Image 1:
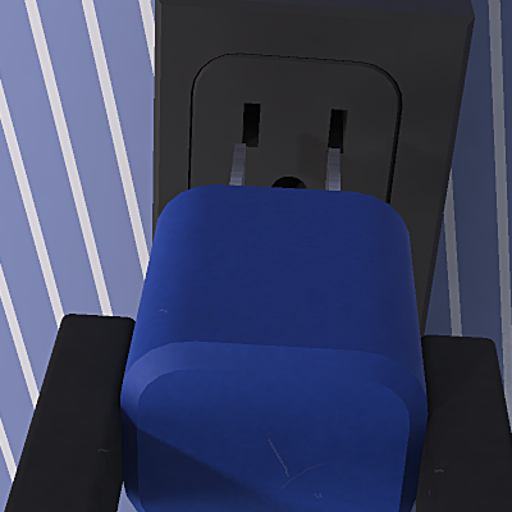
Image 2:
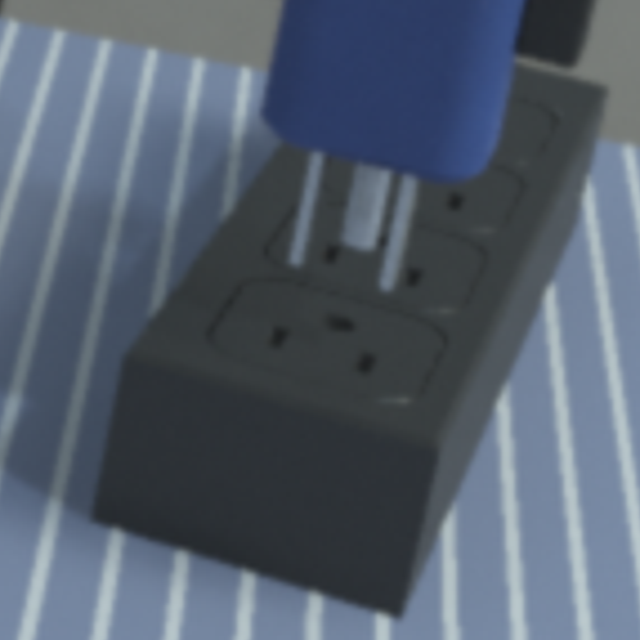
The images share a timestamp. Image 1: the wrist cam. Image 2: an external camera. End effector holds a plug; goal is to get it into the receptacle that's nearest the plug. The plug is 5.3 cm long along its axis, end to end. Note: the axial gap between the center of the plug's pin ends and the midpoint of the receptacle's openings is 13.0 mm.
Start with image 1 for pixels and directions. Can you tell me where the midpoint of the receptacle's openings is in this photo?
[291, 158]
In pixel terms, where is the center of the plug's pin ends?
[284, 196]
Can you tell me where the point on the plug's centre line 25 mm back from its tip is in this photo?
[278, 300]
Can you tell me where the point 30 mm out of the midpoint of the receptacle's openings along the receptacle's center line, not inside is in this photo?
[286, 273]
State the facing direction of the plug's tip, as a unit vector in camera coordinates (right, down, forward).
[0.05, -0.53, 0.85]
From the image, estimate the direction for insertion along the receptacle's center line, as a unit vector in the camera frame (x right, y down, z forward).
[0.05, -0.53, 0.84]
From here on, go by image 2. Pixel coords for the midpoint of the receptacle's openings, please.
[328, 337]
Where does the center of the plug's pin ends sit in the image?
[350, 258]
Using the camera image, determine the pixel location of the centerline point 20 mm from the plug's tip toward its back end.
[378, 128]
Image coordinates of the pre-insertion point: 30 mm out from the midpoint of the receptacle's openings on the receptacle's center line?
[370, 143]
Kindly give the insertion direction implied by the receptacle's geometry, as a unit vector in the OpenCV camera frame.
[-0.14, 0.95, 0.29]
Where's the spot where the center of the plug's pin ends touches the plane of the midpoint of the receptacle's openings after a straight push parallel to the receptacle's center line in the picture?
[332, 341]
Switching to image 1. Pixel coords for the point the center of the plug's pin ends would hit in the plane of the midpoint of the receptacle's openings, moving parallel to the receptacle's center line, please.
[286, 151]
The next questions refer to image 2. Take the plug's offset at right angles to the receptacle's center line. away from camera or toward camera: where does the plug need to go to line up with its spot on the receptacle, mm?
away from camera, 1.3 mm
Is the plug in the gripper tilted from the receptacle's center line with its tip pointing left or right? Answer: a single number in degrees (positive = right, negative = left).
0
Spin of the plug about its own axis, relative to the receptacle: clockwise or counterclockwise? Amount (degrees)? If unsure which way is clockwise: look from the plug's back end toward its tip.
1° counterclockwise
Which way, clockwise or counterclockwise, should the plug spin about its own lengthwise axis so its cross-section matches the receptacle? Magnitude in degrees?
1° clockwise
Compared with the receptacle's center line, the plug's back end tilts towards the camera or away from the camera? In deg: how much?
0°
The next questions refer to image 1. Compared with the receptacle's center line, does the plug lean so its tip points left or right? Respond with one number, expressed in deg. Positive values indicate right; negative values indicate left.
0
